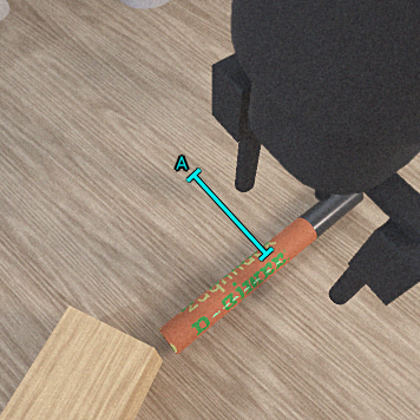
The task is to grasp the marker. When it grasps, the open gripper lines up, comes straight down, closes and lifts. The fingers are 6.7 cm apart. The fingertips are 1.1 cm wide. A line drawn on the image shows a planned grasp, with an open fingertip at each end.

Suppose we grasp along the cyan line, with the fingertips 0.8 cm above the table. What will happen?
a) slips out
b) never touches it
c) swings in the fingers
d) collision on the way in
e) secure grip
d
